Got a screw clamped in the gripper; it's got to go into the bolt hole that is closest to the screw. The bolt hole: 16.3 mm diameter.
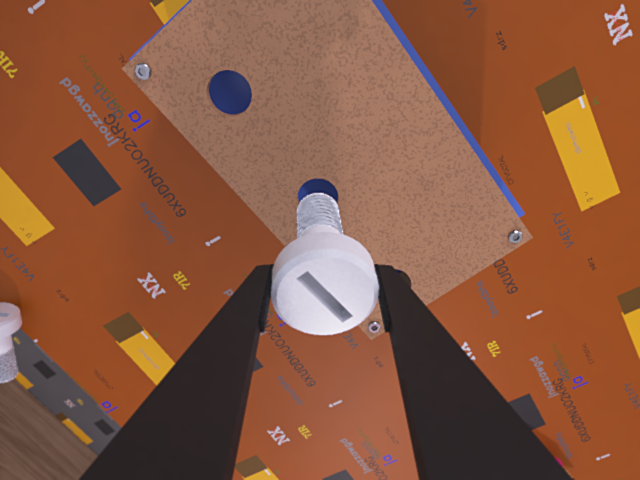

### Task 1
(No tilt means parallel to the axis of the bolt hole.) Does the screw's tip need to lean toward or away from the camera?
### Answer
It needs to lean away from the camera.

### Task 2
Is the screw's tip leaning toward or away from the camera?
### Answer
It's leaning toward the camera.

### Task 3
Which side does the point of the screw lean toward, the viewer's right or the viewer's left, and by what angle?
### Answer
The viewer's left, 3°

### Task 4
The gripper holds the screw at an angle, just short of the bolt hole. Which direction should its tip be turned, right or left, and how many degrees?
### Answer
Right, 3 degrees
